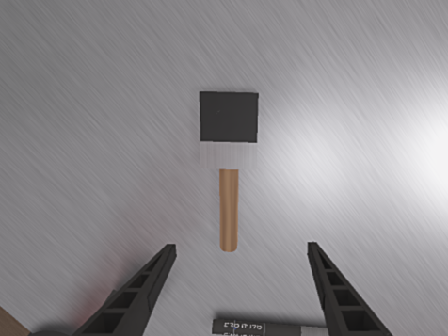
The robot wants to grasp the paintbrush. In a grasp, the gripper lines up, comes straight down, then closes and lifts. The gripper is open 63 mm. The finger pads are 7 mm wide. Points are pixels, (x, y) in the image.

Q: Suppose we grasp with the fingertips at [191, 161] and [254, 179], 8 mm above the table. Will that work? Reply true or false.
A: true
